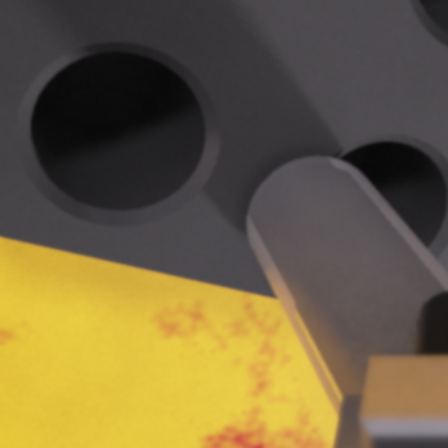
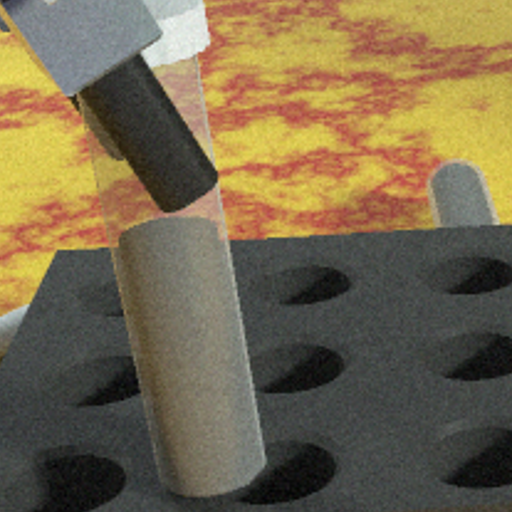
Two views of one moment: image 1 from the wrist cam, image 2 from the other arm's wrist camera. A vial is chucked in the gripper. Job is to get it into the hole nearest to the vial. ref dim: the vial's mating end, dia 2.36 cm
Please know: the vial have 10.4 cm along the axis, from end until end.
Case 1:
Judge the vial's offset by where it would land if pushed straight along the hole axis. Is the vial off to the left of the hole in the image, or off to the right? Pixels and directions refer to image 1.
It's off to the left.

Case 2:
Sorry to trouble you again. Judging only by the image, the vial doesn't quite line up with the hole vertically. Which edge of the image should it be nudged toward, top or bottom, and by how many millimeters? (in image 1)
Bottom, 3 mm

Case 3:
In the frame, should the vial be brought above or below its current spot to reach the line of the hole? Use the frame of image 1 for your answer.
Below

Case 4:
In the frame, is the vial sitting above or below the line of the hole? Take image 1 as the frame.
Above

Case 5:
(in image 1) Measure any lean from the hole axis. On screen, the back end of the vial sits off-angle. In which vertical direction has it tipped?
Up
